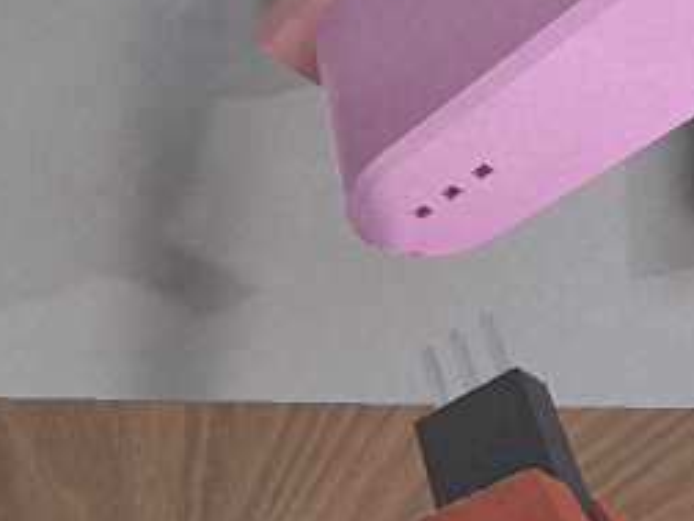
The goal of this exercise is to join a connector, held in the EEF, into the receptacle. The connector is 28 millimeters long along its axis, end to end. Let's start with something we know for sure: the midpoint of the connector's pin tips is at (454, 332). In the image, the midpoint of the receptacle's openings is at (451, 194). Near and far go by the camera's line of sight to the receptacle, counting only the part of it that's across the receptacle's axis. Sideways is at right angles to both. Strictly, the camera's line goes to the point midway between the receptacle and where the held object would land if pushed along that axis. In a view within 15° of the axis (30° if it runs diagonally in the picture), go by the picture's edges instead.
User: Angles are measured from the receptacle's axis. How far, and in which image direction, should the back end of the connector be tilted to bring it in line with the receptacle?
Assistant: 3.1° to the left
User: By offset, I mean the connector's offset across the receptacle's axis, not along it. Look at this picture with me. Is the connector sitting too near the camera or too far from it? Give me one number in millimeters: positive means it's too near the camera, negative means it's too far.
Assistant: -10.4 mm
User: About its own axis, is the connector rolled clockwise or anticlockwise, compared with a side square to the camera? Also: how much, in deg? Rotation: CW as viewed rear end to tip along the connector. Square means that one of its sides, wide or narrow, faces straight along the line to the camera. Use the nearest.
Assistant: 27.0° anticlockwise
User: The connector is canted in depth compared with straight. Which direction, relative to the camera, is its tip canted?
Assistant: Away from the camera
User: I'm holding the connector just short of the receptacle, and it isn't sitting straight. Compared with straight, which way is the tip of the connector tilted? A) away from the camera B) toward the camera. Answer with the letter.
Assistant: A
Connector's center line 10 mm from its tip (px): (480, 414)
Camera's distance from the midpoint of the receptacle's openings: 9.1 cm
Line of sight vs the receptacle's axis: 50.6°
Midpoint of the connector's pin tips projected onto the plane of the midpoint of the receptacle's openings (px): (437, 261)
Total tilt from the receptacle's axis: 5.7°
